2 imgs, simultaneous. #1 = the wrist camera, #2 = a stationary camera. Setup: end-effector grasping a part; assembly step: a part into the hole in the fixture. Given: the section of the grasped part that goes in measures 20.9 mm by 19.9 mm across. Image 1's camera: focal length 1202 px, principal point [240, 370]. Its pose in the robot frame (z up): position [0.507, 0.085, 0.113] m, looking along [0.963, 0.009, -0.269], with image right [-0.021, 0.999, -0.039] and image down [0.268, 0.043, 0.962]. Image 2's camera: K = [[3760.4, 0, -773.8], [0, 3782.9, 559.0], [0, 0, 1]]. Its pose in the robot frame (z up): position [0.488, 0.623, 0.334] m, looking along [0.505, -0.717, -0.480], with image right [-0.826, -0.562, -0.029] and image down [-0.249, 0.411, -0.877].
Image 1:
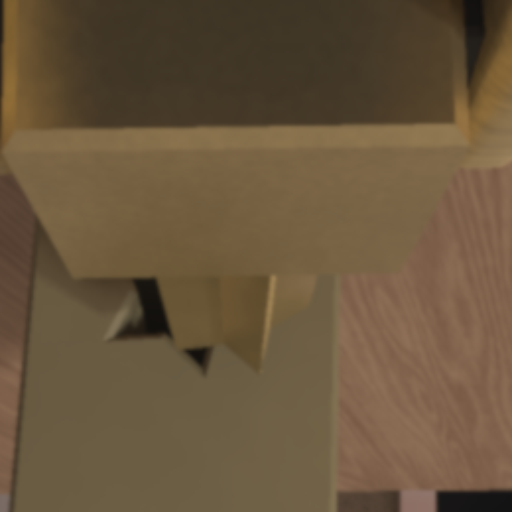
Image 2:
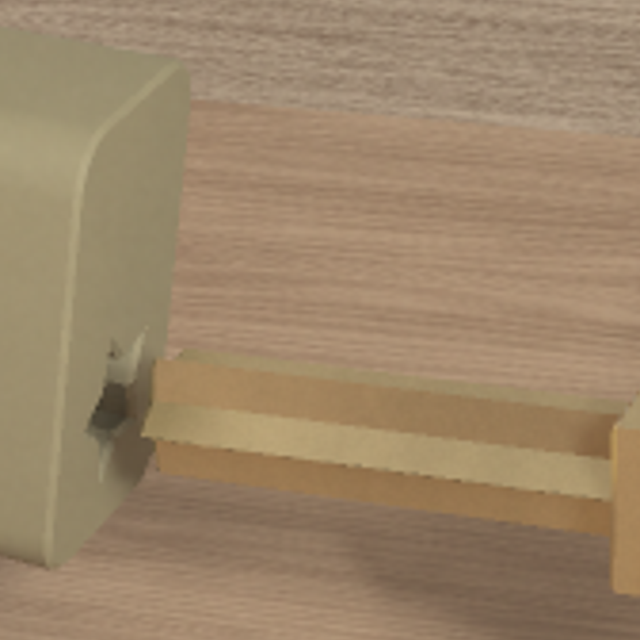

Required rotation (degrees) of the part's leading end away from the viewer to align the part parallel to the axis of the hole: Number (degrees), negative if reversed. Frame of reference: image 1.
-6
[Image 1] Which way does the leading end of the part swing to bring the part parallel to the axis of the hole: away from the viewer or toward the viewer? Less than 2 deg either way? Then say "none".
Toward
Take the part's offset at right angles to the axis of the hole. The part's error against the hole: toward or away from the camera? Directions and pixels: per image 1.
Toward
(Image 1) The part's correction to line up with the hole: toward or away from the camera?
Away
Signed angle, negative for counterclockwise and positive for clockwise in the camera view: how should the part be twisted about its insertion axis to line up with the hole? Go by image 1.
3°
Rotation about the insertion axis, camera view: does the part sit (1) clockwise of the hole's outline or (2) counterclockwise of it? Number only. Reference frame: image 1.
2
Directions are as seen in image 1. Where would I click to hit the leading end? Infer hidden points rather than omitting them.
[235, 308]
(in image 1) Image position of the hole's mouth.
[180, 292]
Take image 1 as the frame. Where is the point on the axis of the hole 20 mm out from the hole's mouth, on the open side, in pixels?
[173, 246]
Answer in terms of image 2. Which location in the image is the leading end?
[158, 405]
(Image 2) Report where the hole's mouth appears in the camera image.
[115, 402]
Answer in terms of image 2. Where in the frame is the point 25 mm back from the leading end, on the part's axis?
[308, 425]
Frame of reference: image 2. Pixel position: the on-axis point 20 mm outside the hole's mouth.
[230, 429]
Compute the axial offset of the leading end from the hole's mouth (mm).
10.4
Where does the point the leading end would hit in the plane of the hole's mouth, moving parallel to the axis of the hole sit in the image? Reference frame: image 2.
[97, 391]
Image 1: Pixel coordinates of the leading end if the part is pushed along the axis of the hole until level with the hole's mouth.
[236, 329]
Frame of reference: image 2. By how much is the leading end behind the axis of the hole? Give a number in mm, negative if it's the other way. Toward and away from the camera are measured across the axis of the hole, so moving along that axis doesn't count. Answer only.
-10.8
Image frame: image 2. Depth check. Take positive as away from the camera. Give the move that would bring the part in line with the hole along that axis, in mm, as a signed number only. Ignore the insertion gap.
+10.8
